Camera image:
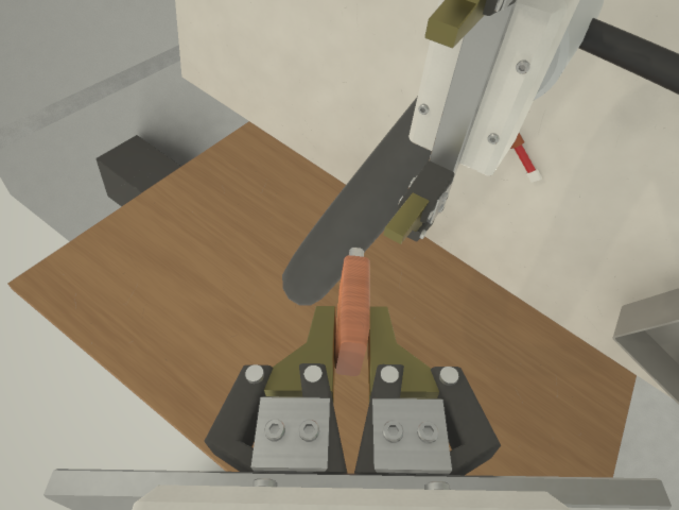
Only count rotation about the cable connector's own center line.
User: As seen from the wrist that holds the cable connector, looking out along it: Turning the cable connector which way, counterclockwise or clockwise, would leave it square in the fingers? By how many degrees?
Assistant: counterclockwise, 8°
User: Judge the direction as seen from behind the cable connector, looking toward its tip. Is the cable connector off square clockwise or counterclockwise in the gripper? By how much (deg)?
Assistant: clockwise, 8°
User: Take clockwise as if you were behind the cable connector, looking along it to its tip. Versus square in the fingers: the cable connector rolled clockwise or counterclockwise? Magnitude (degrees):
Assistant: clockwise, 8°
